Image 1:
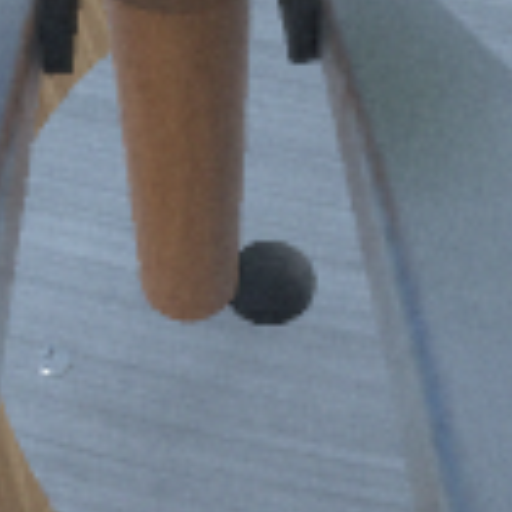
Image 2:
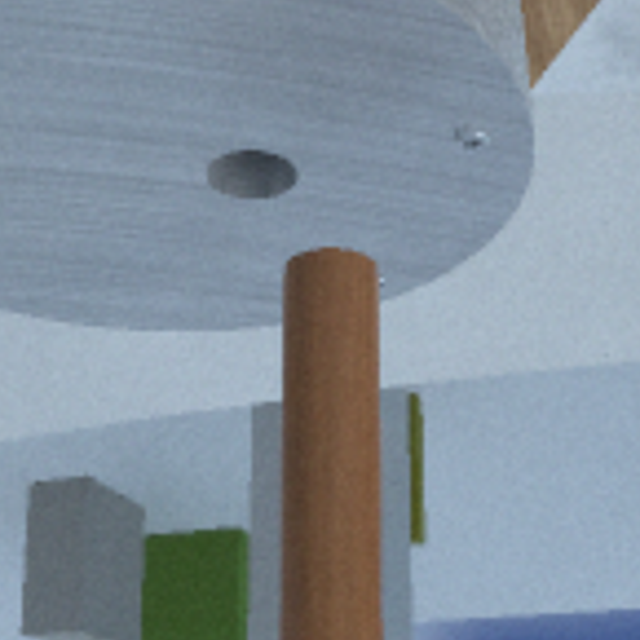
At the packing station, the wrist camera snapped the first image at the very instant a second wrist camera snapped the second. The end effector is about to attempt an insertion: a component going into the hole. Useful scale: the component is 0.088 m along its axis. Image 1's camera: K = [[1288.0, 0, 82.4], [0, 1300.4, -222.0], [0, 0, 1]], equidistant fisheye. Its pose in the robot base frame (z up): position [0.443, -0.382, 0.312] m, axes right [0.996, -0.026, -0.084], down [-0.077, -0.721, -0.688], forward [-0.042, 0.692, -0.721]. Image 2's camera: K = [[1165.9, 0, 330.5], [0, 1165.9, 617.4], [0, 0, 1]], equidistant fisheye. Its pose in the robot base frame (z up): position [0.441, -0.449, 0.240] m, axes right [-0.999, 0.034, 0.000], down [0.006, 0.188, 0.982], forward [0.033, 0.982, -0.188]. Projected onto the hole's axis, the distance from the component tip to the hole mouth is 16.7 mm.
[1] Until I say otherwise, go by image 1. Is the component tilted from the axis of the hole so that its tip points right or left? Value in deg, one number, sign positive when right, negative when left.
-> 0
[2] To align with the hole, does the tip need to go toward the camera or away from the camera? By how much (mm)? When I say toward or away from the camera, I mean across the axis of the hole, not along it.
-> 6.0 mm away
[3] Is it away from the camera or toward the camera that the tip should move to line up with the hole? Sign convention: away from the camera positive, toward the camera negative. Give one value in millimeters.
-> 6.0
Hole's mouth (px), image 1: (269, 282)
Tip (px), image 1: (189, 276)
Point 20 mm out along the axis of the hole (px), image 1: (276, 217)
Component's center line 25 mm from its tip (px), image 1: (185, 180)
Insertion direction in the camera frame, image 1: [0.08, 0.69, 0.72]
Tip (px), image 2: (330, 270)
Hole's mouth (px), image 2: (251, 175)
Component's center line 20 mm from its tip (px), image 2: (330, 430)
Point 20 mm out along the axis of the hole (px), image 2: (247, 315)
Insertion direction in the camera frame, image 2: [0.00, -0.98, 0.19]
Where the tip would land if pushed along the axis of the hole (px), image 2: (330, 152)
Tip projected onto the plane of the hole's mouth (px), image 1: (190, 325)
